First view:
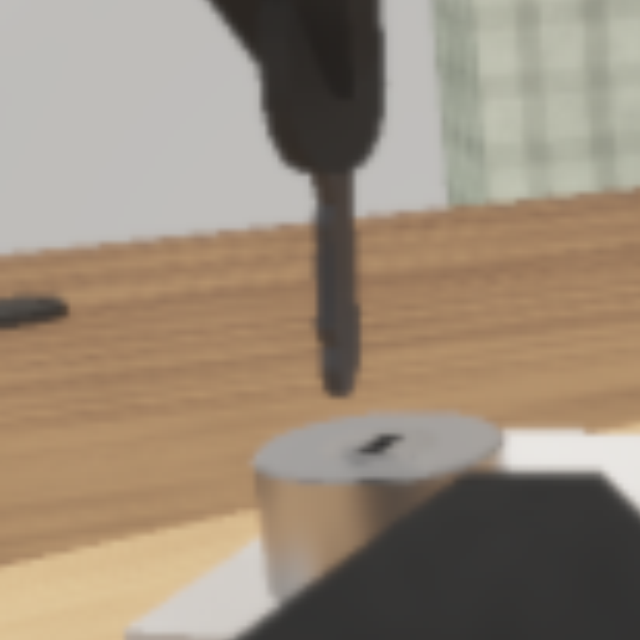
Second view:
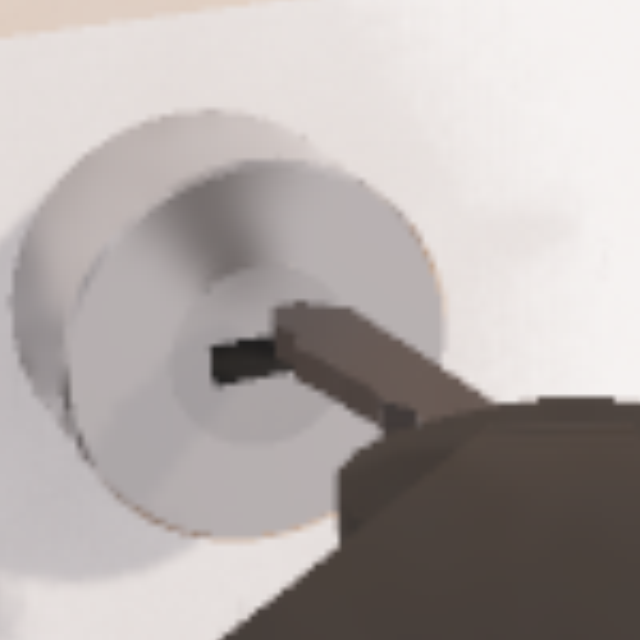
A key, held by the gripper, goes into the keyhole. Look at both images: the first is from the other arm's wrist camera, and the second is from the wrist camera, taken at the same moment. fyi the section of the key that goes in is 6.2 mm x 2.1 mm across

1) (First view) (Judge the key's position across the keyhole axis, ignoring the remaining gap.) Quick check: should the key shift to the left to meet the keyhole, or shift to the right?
It should shift to the right.
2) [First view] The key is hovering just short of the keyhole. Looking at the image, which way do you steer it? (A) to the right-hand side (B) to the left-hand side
A
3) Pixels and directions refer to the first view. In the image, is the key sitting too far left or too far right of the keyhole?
Left
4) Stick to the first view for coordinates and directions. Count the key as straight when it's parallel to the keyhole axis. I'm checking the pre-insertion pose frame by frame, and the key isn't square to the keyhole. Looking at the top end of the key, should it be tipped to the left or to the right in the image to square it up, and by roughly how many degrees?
To the left, about 3°
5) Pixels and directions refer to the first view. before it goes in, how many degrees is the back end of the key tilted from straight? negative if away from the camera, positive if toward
-5°
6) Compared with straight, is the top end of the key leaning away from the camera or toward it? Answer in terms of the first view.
Away
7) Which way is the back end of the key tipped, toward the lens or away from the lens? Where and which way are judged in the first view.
Away from the lens
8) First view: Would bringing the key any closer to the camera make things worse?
No
